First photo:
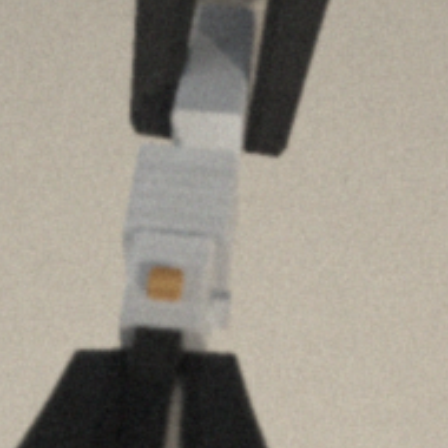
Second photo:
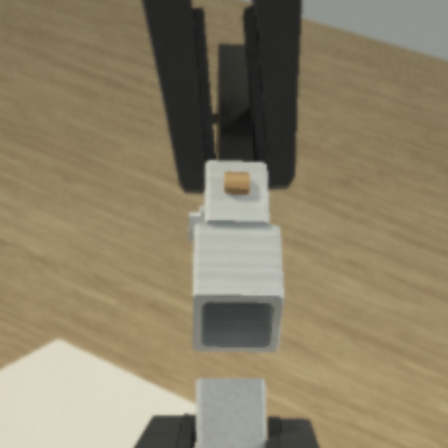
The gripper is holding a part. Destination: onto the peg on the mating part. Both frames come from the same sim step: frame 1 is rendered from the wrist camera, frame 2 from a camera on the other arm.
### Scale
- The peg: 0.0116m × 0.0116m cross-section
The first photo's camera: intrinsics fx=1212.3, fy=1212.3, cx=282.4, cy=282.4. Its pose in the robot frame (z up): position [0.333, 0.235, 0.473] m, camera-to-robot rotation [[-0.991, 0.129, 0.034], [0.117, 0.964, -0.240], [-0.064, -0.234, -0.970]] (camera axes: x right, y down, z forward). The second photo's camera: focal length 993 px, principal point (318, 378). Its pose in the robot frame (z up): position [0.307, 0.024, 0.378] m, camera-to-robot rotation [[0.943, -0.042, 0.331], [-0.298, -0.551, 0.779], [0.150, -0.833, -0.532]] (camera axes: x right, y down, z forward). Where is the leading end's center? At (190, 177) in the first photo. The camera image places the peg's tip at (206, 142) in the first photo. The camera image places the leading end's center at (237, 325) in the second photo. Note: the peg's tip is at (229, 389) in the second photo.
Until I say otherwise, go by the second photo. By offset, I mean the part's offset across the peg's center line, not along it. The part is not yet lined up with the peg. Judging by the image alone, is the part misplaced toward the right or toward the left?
Toward the right
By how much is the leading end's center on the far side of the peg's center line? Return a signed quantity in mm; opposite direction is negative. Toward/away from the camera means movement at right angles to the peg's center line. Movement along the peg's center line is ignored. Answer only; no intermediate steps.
0
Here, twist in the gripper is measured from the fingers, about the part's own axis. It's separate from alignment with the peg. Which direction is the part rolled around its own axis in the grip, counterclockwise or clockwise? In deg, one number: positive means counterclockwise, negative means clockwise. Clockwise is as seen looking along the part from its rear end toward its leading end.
2
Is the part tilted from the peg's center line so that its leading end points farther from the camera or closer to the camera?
closer
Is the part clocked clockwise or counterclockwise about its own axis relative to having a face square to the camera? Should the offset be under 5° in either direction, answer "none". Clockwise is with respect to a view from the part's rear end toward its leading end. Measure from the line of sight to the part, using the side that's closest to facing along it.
none
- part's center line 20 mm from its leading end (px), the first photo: (173, 281)
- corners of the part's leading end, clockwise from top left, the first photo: (138, 141), (239, 150), (238, 211), (144, 202)
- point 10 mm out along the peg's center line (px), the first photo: (200, 174)
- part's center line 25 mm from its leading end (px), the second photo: (235, 225)
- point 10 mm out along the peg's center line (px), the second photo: (229, 335)
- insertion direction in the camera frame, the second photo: [0.04, 0.95, -0.31]
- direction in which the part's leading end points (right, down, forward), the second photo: [0.06, 0.80, -0.59]
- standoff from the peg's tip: 12 mm
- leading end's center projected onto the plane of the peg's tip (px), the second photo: (238, 388)
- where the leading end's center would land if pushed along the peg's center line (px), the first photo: (198, 139)
